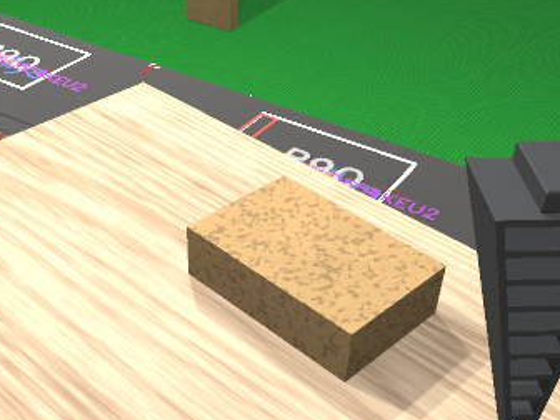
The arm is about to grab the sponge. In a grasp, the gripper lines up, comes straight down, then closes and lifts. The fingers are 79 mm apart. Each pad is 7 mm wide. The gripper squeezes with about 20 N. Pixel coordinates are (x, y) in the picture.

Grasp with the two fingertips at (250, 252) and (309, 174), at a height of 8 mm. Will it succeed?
No
